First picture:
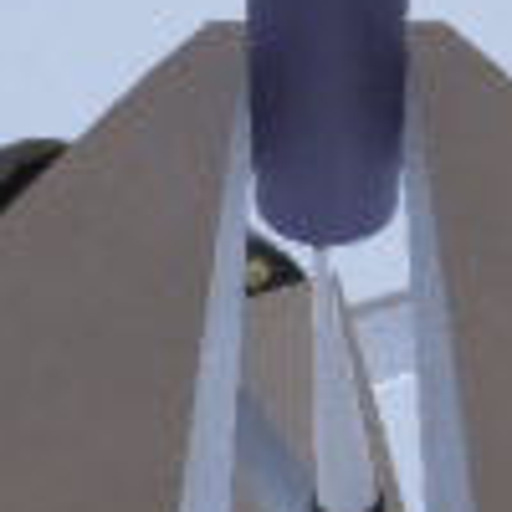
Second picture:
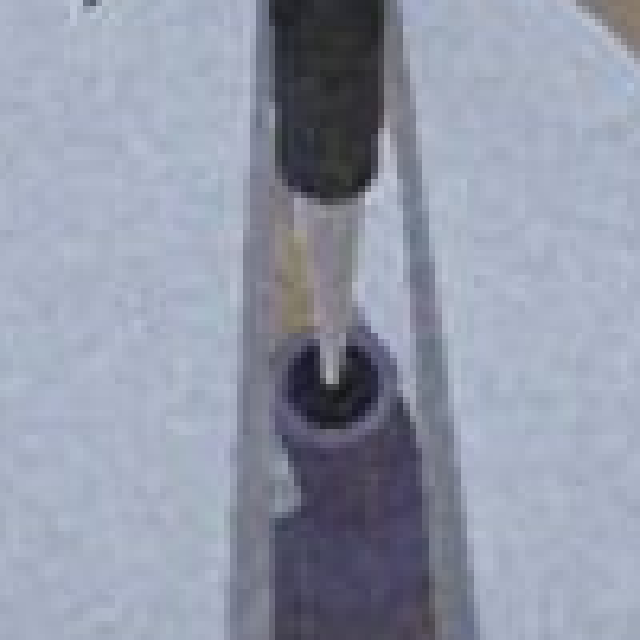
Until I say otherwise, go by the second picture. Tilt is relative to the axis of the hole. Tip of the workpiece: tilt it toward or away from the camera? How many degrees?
Away, 11.0°

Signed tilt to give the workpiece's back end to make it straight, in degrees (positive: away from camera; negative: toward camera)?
-11.0°

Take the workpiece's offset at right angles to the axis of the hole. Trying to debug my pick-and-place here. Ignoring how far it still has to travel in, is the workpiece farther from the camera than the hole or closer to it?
Closer
